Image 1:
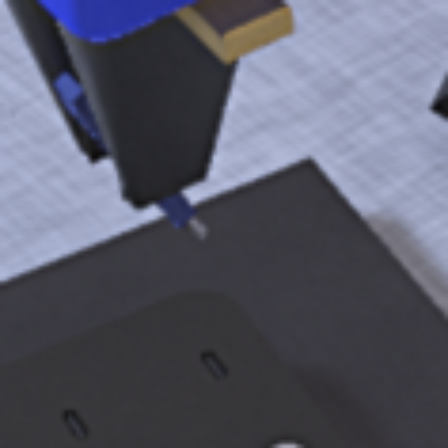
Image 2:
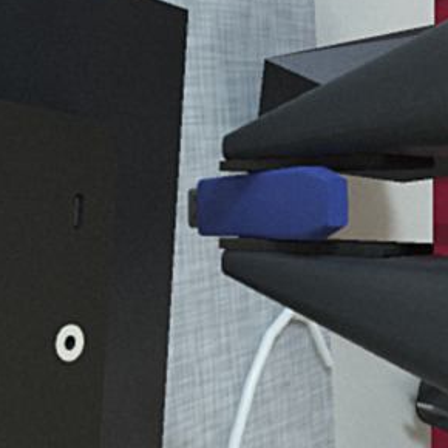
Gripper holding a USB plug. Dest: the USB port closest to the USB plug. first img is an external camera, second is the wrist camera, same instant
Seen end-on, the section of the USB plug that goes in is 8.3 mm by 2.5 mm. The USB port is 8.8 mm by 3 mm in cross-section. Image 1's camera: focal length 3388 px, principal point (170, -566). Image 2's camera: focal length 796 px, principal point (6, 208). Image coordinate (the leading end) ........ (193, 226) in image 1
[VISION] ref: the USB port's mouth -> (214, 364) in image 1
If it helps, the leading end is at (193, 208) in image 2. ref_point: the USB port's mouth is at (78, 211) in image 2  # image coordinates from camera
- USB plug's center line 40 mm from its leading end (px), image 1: (90, 111)
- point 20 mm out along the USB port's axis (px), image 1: (203, 286)
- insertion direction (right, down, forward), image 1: [0.11, 0.88, 0.45]
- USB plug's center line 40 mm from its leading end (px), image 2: (305, 203)
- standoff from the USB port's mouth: 34.1 mm
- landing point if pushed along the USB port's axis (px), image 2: (78, 207)
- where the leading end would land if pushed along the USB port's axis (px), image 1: (212, 361)
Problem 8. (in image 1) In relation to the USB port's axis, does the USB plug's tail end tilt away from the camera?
no
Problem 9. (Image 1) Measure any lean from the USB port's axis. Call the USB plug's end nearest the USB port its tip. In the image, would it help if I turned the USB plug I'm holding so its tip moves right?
No
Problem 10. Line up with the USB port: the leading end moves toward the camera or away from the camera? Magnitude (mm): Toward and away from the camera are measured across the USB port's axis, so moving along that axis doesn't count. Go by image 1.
toward, 1.0 mm
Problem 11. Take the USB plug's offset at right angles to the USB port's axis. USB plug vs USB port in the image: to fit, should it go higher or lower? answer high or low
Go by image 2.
low
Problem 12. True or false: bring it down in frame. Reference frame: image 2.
True
